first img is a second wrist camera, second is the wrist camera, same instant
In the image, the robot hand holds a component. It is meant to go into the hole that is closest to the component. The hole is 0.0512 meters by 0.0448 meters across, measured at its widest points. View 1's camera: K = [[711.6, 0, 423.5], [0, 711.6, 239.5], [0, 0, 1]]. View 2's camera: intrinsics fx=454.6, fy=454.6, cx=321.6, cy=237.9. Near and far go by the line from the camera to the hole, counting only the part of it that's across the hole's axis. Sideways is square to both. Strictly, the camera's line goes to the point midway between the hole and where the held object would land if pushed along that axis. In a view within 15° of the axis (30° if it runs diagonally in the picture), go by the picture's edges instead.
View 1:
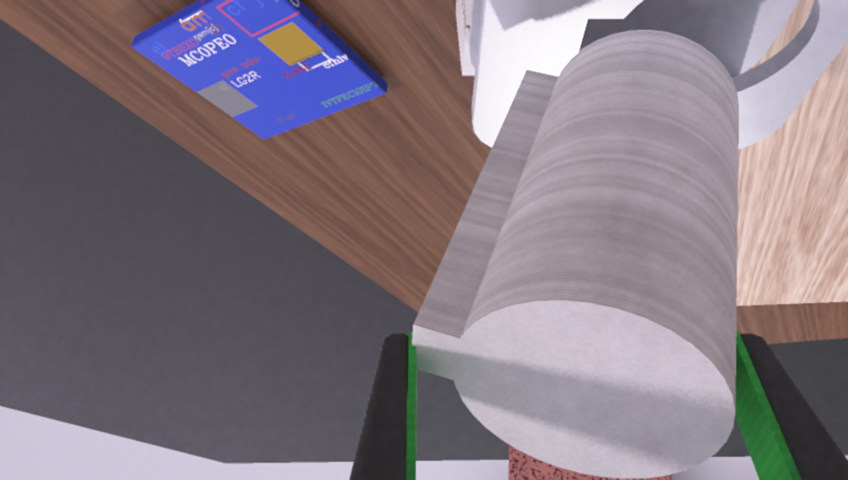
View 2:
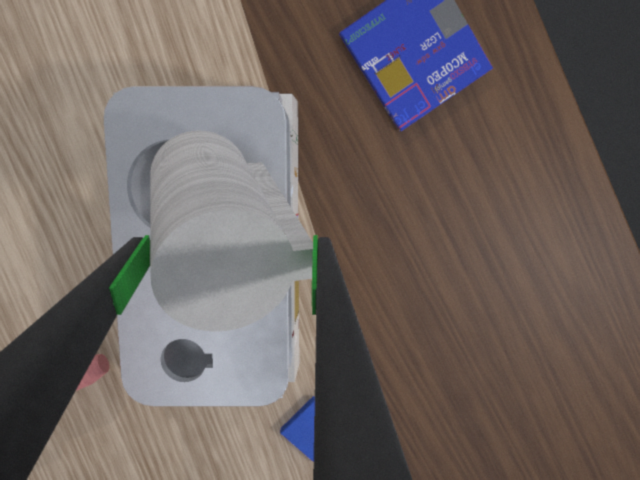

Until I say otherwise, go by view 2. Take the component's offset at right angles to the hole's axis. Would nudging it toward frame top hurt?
Yes
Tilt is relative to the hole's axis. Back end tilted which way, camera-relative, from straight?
Toward the camera.
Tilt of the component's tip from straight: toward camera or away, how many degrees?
Away, 18°
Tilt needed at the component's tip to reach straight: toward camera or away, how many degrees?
Toward, 18°
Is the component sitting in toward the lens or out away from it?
in
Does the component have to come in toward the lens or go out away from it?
out
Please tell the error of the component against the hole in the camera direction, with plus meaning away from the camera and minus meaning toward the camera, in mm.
-17 mm
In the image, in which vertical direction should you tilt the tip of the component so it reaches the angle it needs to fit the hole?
Down
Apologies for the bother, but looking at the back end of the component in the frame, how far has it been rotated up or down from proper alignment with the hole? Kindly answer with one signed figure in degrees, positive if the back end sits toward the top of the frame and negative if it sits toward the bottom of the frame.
-21°
